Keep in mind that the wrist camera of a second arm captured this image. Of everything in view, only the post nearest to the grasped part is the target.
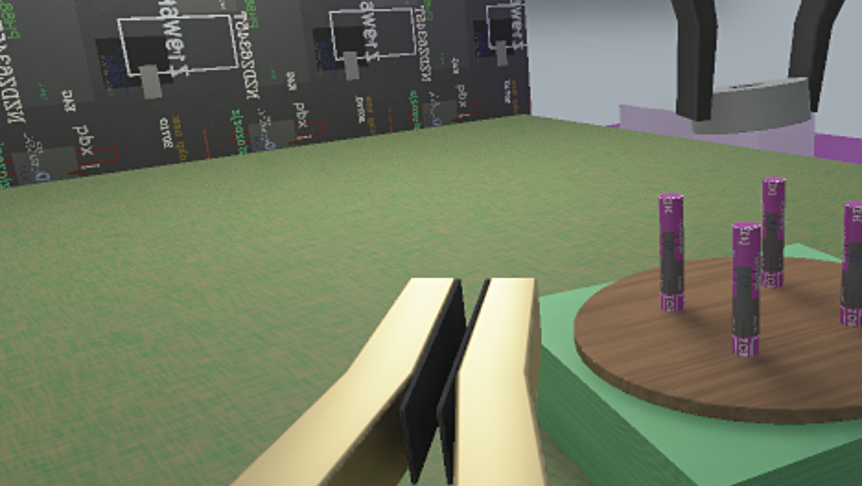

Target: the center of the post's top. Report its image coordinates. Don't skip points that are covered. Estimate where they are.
x=746, y=225

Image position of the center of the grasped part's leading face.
x=751, y=125

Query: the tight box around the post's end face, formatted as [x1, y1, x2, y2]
[732, 221, 760, 229]

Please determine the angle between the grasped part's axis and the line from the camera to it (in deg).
84°

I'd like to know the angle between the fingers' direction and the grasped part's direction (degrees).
13°

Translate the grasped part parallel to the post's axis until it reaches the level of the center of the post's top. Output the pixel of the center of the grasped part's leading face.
x=750, y=220

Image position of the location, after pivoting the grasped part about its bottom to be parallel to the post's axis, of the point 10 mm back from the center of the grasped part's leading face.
x=751, y=93

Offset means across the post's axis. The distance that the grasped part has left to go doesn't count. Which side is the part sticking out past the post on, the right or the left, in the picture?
right

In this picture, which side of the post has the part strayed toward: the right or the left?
It has strayed toward the right.

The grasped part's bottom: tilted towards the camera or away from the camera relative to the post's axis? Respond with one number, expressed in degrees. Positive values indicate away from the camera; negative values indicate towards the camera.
-3

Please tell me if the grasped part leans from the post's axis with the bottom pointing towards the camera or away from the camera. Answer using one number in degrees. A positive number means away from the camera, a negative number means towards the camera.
-3

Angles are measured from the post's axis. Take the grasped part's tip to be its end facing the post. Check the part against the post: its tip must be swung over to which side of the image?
Left

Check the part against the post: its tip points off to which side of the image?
Right
